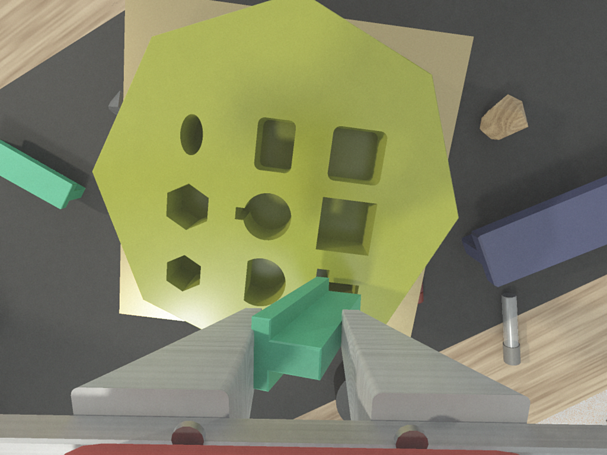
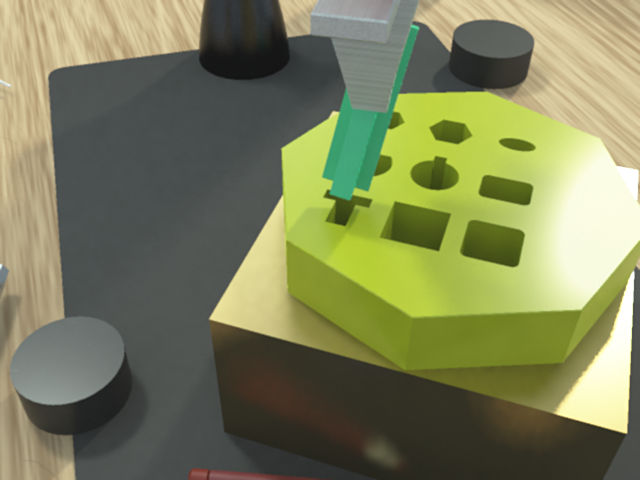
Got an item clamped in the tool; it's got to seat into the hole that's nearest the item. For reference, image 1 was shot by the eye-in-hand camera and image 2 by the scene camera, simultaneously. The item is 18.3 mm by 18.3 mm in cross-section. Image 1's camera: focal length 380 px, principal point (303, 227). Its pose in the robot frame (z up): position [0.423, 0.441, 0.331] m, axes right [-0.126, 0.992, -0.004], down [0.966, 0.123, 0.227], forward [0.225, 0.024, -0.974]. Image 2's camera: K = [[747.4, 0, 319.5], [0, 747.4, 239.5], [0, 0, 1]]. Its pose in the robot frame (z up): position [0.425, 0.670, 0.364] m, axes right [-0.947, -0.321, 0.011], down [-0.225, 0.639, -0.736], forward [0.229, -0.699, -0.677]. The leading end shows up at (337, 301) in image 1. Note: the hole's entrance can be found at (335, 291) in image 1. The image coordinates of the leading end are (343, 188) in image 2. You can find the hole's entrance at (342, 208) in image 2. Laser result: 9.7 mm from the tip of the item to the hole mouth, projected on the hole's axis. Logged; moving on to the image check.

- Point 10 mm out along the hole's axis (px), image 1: (337, 301)
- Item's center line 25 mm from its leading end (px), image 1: (322, 318)
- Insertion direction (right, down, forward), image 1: [0.00, -0.23, 0.97]
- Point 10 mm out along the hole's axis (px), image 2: (343, 188)
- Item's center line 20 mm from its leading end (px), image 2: (357, 139)
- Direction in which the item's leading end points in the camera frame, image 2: [-0.24, 0.86, 0.45]
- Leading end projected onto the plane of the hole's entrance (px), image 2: (342, 208)
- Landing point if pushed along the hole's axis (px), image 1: (335, 291)
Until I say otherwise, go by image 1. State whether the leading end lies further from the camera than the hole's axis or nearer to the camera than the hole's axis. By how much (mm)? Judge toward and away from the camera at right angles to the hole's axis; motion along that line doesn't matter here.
Further, 0.1 mm
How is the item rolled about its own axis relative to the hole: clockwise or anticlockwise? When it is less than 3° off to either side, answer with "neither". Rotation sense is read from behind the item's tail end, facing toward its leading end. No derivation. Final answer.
Anticlockwise
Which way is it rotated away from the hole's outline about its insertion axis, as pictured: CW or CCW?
CCW
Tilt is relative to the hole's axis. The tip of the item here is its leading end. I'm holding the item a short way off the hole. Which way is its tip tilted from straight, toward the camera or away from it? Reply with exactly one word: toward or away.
away
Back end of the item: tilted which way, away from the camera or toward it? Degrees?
Toward the camera, 14.0°
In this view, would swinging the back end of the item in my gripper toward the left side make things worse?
Yes
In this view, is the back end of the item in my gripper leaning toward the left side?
Yes
